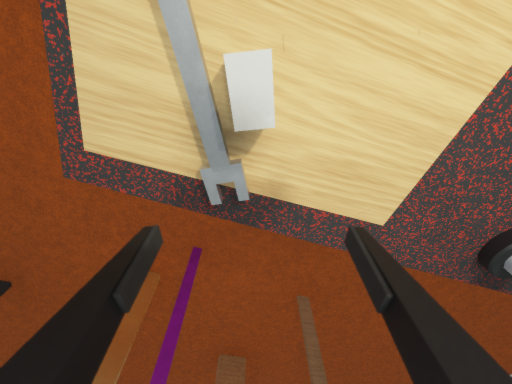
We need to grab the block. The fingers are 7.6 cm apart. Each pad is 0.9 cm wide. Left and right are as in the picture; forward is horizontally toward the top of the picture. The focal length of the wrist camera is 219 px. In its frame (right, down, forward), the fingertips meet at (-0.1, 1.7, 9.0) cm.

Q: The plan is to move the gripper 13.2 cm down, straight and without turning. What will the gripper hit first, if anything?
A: Nothing

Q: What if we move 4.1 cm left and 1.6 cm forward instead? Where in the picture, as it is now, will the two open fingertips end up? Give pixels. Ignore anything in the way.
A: (41, 201) and (245, 202)

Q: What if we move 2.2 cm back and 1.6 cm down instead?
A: (182, 243) and (326, 243)
